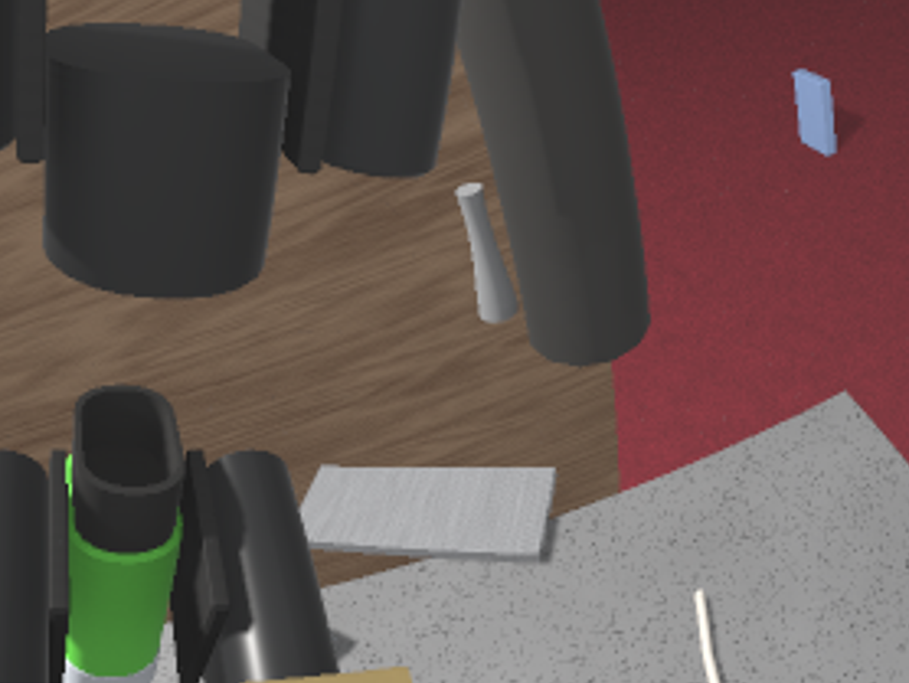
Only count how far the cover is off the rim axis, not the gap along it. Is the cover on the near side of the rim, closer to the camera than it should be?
Yes
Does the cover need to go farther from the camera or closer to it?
Farther from the camera, by 8.8 mm.
